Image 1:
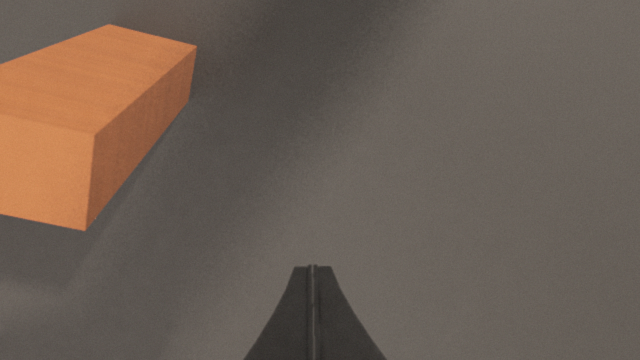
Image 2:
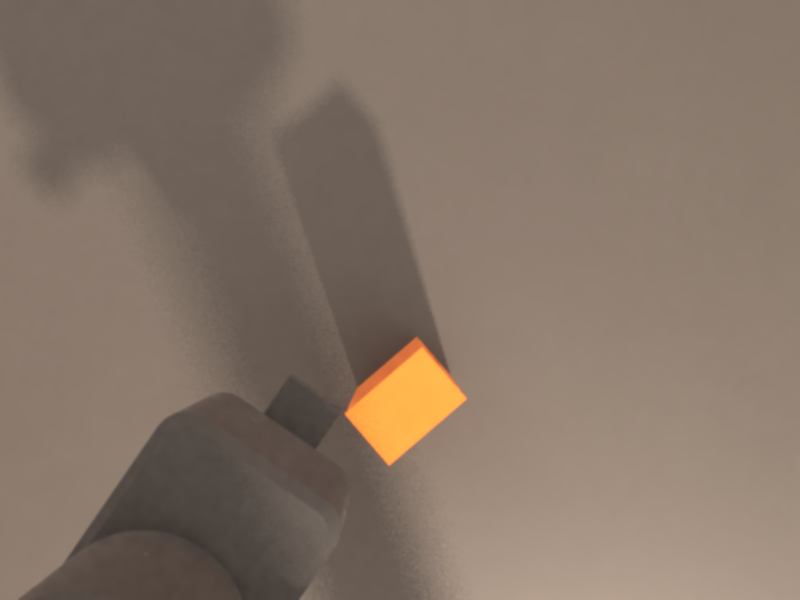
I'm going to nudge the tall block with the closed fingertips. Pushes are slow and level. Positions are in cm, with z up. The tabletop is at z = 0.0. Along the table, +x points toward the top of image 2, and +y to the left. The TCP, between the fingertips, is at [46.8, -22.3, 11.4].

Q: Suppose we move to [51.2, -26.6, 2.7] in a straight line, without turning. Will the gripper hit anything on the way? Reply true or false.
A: true
